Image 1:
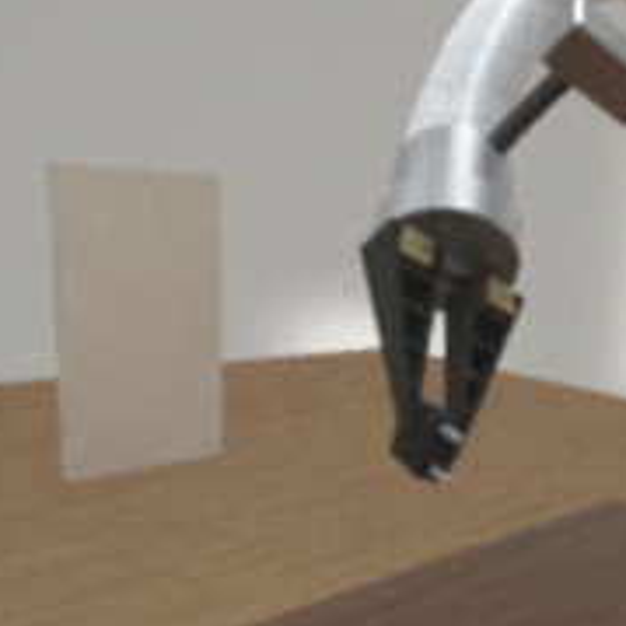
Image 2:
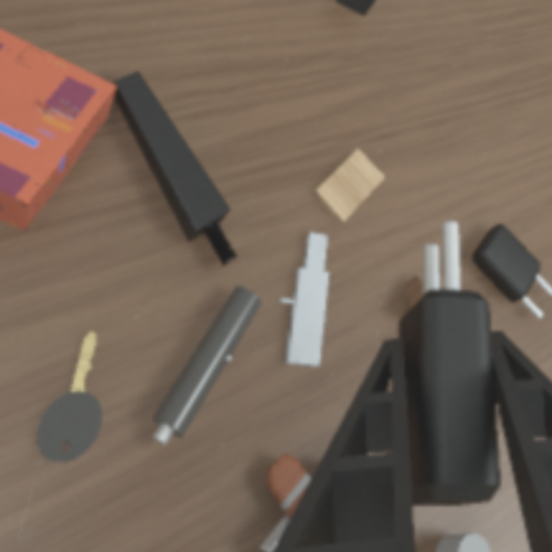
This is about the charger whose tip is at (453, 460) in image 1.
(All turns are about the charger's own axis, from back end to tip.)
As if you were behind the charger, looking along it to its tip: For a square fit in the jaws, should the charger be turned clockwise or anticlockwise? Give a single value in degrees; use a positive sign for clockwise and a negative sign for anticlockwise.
-14
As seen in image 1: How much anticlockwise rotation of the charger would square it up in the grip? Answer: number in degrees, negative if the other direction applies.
-14
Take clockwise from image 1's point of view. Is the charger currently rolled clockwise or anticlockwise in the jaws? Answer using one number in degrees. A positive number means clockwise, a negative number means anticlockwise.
-14
